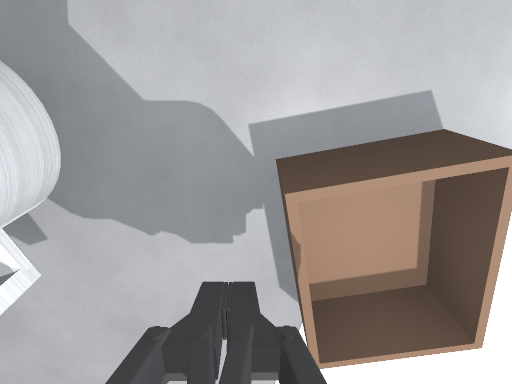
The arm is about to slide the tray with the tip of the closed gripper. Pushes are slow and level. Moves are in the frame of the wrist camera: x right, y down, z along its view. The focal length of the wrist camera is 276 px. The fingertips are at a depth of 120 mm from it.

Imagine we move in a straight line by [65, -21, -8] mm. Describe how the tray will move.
It slides, and turns clockwise by about 15° (seen from above).

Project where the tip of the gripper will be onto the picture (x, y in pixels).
[388, 253]

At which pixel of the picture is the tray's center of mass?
[372, 246]

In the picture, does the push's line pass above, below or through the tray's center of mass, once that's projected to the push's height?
Above it

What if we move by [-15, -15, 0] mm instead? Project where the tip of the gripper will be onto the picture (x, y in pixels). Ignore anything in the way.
[195, 263]
